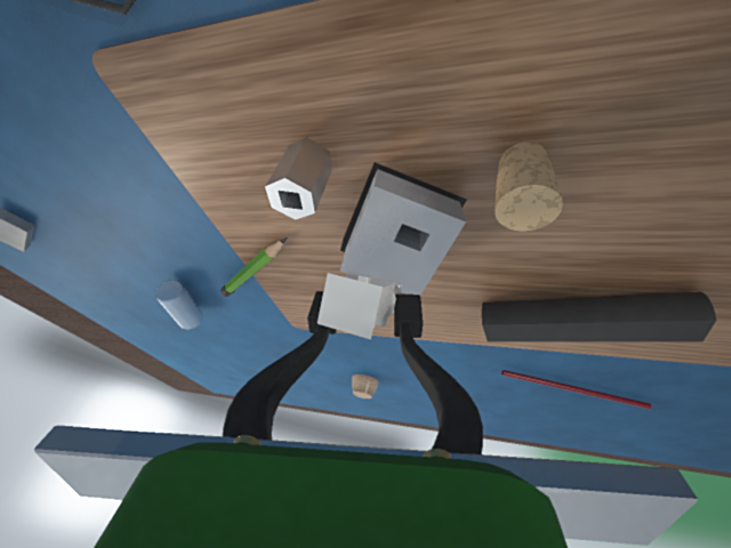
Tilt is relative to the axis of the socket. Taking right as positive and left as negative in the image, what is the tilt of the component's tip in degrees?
10.4°
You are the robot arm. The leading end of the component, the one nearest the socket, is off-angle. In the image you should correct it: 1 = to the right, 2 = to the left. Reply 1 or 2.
2
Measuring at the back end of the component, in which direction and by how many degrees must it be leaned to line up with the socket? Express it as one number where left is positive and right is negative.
-10.4°
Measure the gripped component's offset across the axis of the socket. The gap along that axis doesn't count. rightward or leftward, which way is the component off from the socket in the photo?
leftward
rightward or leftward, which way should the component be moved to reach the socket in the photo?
rightward
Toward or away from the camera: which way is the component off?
Away from the camera
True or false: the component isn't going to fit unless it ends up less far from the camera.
True
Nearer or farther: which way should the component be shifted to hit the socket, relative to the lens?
Nearer
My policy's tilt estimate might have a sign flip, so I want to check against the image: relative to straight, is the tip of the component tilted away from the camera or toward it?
The tip is tilted away from the camera.
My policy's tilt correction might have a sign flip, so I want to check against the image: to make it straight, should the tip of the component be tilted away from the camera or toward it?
The tip should be tilted toward the camera.
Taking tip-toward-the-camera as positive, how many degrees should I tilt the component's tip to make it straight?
33.0 degrees
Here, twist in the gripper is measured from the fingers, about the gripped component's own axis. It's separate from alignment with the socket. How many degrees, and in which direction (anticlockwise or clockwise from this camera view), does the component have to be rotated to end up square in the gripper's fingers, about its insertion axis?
11.1°, anticlockwise
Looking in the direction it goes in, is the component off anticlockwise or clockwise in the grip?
clockwise
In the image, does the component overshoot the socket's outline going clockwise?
No.
